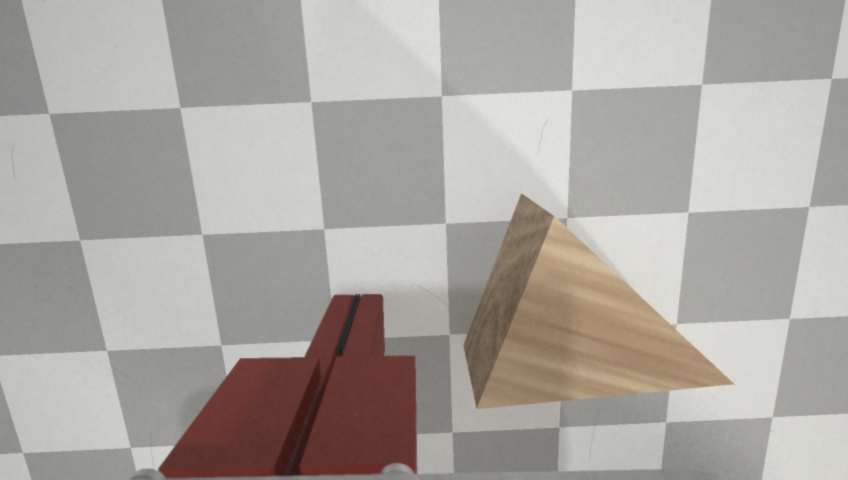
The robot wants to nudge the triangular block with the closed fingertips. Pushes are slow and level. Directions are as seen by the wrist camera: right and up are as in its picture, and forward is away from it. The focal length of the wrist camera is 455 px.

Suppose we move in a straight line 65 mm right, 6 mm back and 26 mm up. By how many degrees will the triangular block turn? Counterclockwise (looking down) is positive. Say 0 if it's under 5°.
-22

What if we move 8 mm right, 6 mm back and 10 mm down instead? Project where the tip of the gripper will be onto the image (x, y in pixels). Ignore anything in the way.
(382, 357)

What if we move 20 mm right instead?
(417, 323)

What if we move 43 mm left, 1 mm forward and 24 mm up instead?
(232, 251)
